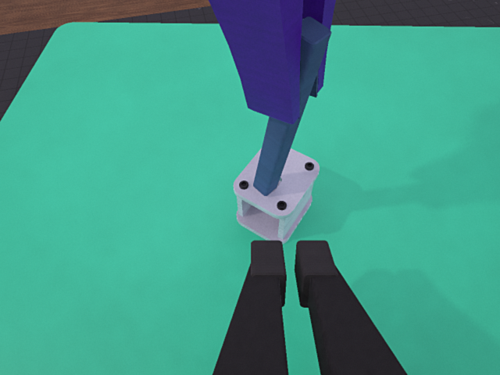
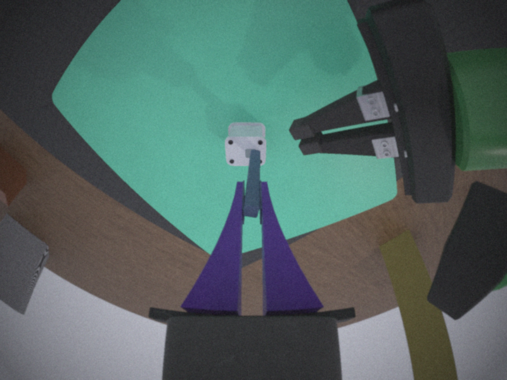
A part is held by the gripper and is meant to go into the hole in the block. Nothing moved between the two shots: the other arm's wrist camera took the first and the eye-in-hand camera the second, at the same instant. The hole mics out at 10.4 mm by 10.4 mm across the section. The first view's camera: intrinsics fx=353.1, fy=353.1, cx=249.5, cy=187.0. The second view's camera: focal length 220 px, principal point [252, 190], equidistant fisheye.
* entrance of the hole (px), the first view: [269, 181]
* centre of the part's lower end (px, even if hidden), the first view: [264, 185]
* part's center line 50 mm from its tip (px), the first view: [285, 115]
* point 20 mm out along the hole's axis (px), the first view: [270, 155]
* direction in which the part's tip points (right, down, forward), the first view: [-0.11, 0.50, 0.86]
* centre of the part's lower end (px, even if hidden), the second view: [255, 154]
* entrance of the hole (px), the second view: [250, 153]
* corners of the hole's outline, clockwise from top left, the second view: [245, 148], [256, 148], [256, 158], [245, 158]
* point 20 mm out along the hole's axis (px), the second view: [250, 165]
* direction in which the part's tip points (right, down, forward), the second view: [0.04, -0.56, 0.83]
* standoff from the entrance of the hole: 1 mm
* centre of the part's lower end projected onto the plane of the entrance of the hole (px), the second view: [255, 153]
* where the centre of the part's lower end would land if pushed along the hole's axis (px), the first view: [264, 187]
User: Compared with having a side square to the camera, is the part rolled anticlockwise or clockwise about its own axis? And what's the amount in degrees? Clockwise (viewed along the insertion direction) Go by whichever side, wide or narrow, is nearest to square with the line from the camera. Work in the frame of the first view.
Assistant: clockwise, 28 degrees
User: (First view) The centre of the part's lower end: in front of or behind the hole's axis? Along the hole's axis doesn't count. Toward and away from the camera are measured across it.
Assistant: in front
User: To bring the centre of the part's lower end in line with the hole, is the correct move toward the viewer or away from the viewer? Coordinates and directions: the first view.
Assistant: away
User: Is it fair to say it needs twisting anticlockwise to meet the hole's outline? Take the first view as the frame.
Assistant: Yes
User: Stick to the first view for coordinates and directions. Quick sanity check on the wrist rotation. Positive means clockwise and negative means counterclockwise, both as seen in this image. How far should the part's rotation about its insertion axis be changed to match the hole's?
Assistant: -10°
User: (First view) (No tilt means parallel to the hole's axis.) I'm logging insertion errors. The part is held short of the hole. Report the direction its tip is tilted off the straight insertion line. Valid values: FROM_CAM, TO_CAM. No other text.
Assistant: FROM_CAM
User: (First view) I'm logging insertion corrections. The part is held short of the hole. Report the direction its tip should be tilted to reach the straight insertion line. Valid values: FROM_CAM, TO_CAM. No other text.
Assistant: TO_CAM
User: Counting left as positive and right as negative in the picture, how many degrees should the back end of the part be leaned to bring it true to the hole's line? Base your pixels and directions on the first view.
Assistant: 8°
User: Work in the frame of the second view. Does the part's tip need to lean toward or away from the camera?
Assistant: It needs to lean toward the camera.
